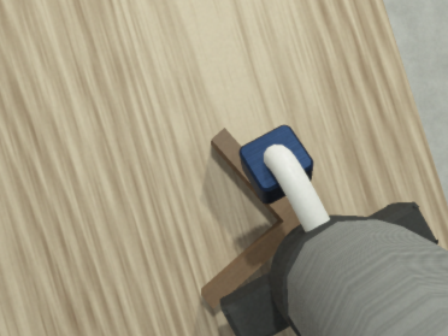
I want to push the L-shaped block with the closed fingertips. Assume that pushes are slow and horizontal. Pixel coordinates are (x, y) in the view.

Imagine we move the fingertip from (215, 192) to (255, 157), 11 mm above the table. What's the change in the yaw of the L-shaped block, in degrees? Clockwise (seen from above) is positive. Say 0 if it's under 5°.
21
